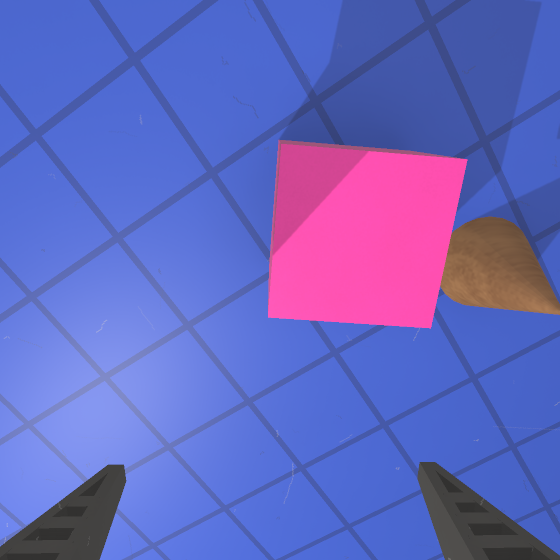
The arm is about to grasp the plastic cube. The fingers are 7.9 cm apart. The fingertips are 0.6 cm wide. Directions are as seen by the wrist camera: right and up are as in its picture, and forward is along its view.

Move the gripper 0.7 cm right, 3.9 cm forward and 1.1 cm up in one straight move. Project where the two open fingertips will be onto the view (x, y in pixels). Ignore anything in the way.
(183, 393) and (403, 392)

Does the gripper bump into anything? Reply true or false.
false

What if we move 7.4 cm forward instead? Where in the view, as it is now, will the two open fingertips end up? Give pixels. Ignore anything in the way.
(185, 397) and (364, 396)
